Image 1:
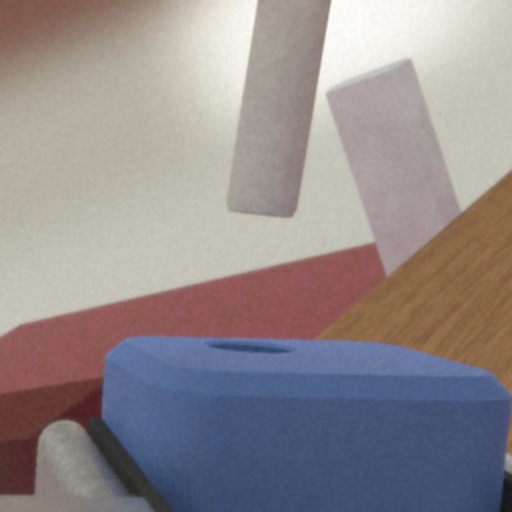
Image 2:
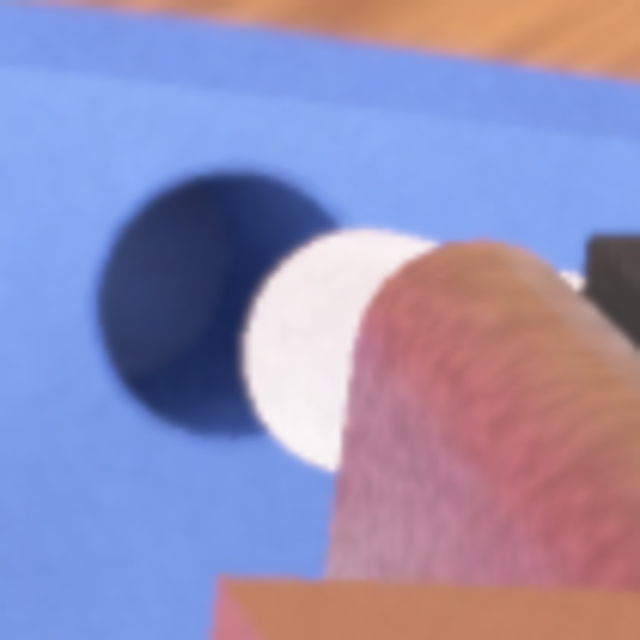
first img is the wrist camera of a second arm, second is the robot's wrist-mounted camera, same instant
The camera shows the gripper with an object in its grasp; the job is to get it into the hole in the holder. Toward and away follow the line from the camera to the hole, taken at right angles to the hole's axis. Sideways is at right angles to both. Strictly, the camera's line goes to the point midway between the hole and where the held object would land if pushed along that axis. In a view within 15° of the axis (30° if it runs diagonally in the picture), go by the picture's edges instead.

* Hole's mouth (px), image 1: (249,346)
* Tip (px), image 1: (259,214)
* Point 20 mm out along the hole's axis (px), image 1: (262,181)
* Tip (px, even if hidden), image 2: (353,348)
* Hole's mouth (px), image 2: (234,306)
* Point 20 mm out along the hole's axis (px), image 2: (387,363)
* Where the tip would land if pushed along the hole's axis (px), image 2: (233,304)
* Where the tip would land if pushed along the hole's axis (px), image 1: (249,346)
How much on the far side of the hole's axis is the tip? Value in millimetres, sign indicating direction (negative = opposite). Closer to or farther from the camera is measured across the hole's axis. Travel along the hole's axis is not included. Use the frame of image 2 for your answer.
-0.1
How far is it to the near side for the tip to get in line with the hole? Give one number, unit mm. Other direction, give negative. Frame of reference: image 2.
-0.1
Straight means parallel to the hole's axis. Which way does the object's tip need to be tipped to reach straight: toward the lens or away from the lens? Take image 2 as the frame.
Away from the lens, by 5°.
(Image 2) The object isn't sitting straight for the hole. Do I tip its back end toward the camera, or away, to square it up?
Toward
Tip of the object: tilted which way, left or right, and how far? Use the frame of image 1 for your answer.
5° to the left
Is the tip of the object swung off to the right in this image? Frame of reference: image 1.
No.
